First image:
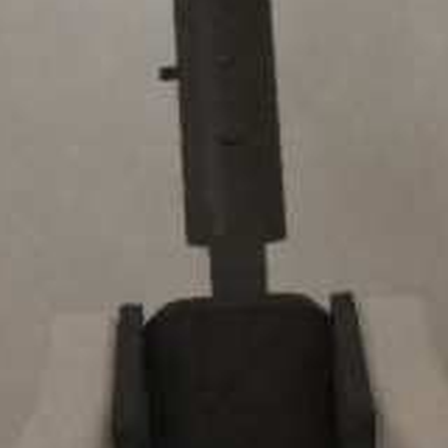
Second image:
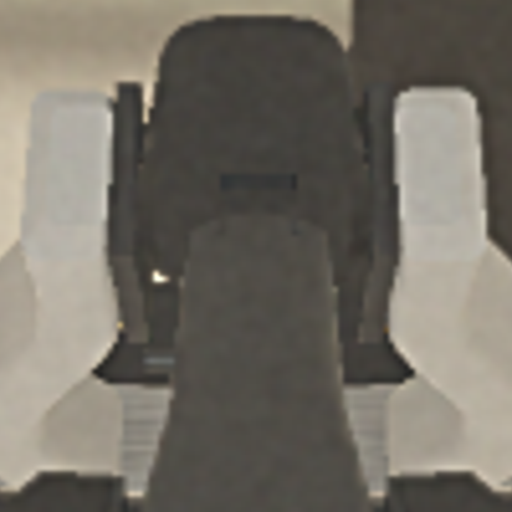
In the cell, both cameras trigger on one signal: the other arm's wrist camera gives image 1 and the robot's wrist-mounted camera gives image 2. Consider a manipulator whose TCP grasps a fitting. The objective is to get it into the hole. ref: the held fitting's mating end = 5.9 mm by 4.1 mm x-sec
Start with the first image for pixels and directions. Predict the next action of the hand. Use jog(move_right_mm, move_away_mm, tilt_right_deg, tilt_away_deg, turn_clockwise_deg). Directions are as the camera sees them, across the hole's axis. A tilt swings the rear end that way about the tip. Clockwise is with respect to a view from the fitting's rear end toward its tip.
jog(0.0, 0.0, 0, 0, 0)
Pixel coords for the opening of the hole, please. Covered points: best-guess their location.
(240,315)
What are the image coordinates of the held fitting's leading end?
(239,293)
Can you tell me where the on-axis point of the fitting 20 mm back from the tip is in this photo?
(228,112)
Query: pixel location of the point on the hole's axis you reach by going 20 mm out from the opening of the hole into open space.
(230,134)
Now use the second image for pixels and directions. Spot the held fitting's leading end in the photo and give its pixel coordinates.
(258,211)
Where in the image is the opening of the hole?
(258,199)
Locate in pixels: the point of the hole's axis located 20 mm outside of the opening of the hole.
(258,312)
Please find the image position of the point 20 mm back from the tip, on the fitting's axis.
(258,329)
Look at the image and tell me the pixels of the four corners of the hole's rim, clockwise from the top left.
(219,174), (296,174), (296,223), (219,223)
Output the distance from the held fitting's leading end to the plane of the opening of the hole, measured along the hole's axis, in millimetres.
2.4
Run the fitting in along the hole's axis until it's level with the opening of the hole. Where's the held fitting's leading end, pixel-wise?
(258,199)
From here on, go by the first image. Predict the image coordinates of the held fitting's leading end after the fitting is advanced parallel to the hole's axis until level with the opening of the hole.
(241,315)
